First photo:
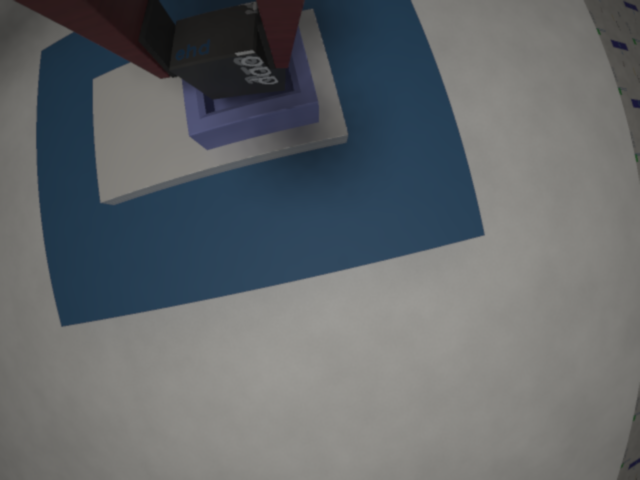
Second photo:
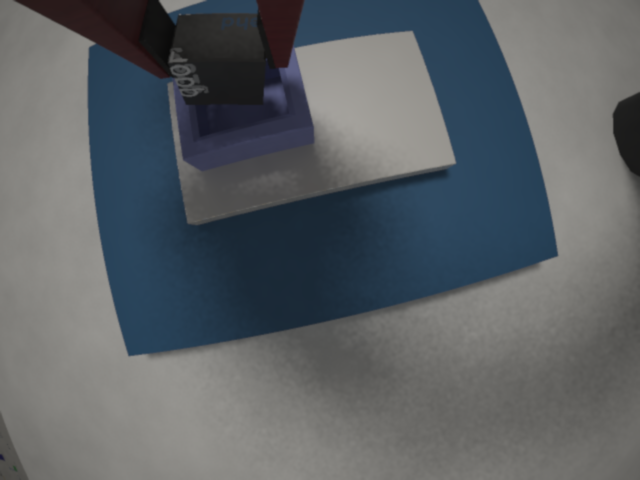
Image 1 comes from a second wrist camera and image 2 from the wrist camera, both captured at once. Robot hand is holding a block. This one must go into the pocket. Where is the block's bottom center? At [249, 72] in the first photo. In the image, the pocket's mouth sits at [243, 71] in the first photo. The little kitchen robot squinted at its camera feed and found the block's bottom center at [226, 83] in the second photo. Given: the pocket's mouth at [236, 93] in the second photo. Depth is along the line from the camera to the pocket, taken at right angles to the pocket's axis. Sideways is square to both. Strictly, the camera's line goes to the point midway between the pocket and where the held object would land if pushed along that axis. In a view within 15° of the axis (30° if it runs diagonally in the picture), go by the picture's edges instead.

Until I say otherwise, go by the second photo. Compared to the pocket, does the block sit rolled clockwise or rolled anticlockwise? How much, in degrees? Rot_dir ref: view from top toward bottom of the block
13° clockwise

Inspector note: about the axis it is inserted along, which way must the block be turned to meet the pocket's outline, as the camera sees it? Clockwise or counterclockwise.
counterclockwise

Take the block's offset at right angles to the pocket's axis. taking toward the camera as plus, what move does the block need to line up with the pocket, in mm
+3.8 mm

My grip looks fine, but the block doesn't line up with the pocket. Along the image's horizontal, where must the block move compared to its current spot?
To the right of it.

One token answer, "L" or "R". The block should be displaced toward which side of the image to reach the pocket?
R
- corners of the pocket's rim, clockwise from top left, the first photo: [196, 58], [281, 35], [294, 88], [204, 112]
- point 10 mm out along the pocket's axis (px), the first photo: [236, 58]
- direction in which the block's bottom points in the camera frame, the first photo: [0.18, -0.05, 0.98]
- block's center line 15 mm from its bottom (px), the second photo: [223, 60]
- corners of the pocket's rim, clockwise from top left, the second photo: [190, 78], [276, 55], [288, 111], [197, 135]
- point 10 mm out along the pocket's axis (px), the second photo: [230, 81]
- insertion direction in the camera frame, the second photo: [0.00, 0.00, 1.00]
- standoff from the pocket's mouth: 3.6 mm
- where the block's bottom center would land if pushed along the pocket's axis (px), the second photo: [228, 87]
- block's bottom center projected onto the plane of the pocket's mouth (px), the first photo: [251, 77]
